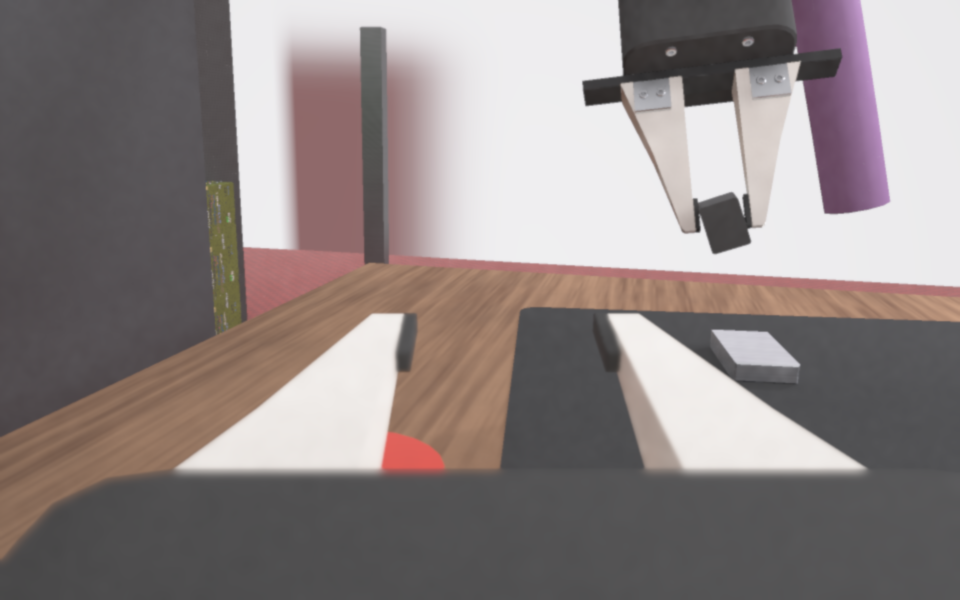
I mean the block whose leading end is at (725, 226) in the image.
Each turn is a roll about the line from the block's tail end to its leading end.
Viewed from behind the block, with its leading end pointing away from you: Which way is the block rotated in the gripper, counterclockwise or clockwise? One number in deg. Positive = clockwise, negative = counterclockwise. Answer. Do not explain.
+13.9
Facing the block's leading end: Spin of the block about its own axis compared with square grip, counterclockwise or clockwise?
counterclockwise
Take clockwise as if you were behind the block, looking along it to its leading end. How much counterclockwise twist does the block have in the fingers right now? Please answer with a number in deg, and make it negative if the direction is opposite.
-13.9
